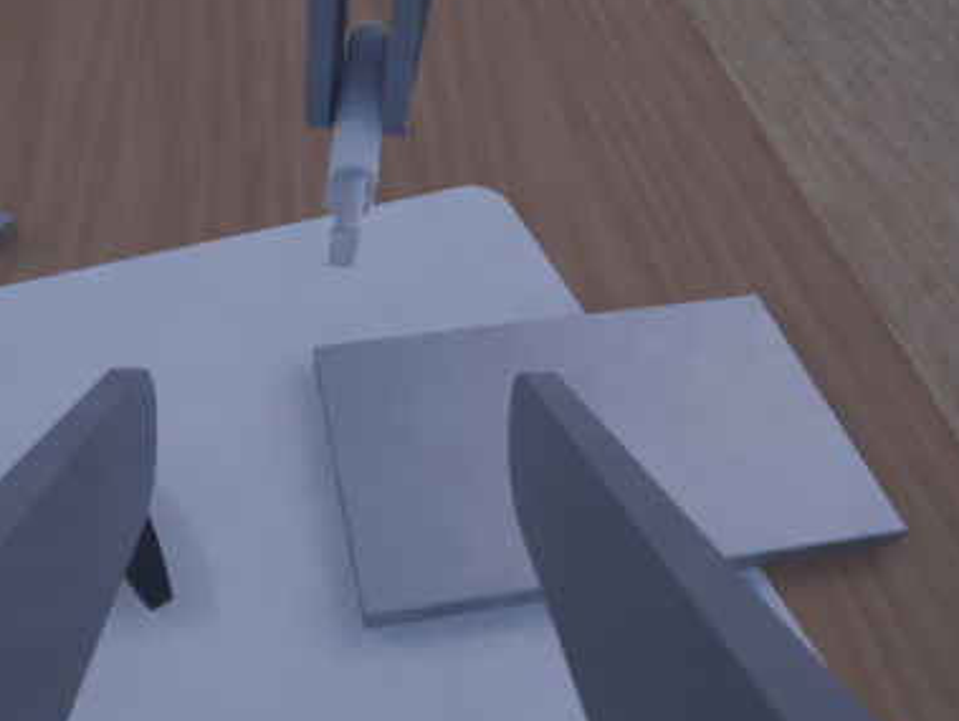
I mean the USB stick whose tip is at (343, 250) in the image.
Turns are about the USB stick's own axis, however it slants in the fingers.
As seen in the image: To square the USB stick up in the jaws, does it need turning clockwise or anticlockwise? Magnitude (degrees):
6° anticlockwise

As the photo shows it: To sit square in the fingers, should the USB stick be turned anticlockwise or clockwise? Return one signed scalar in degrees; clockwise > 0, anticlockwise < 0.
-6
